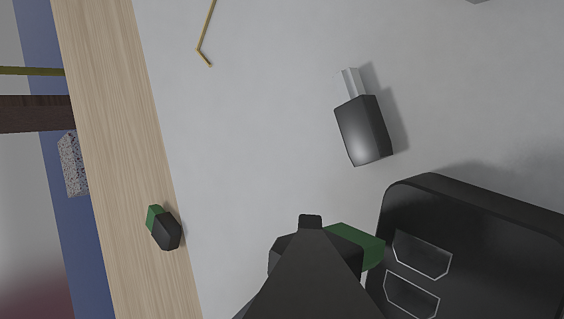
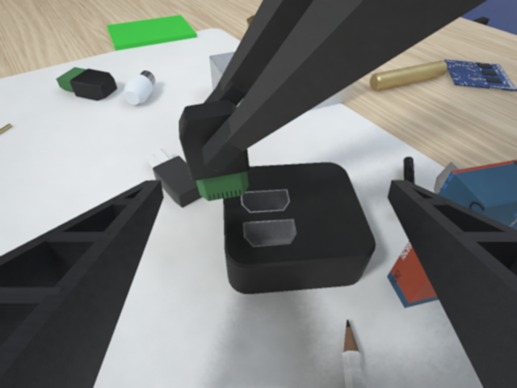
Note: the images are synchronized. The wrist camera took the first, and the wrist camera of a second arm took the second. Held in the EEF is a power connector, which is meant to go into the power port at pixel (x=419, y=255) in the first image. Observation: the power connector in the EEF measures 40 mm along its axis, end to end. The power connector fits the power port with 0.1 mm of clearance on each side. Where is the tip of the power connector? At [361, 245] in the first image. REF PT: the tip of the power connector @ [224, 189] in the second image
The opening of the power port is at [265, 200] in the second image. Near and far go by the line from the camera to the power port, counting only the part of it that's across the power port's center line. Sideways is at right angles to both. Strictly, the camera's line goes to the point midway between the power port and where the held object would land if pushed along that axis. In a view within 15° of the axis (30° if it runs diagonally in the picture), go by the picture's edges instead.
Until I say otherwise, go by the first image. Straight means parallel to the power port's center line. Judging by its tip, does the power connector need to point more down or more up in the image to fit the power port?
up

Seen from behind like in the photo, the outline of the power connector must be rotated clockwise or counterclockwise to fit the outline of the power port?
clockwise

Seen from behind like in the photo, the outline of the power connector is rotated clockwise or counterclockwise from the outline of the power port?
counterclockwise

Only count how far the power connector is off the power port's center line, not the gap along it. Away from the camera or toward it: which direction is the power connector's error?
Away from the camera.

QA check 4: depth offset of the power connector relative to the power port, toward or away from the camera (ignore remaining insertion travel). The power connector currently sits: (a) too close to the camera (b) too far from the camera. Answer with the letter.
b

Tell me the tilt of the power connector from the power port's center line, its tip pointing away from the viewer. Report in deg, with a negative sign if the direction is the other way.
-2

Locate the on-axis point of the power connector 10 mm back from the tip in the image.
[344, 251]

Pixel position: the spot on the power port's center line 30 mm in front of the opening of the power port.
[377, 282]

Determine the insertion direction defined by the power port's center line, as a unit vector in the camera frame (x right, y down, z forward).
[0.70, -0.12, 0.70]

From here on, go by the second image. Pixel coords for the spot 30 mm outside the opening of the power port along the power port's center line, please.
[267, 152]

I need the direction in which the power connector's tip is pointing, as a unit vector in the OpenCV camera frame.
[0.07, 0.69, 0.72]

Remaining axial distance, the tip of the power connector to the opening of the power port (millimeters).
11.2 mm

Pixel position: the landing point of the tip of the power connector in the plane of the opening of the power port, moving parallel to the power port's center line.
[225, 205]

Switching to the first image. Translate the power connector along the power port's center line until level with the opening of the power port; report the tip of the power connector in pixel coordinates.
[376, 237]

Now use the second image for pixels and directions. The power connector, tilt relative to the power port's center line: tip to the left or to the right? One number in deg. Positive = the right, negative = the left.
4

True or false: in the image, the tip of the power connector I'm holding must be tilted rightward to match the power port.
False
